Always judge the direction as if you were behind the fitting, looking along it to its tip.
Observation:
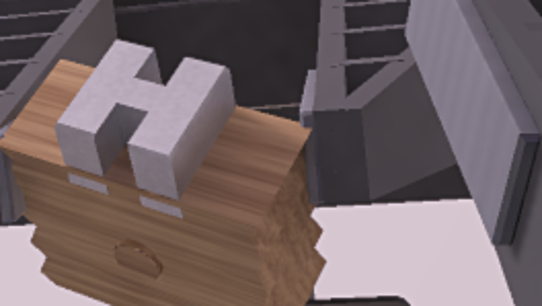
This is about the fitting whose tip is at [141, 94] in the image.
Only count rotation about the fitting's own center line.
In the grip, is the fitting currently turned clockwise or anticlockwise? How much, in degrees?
anticlockwise, 24 degrees
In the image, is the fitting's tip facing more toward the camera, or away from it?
toward
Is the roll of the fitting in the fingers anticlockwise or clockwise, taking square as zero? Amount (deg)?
anticlockwise, 24 degrees
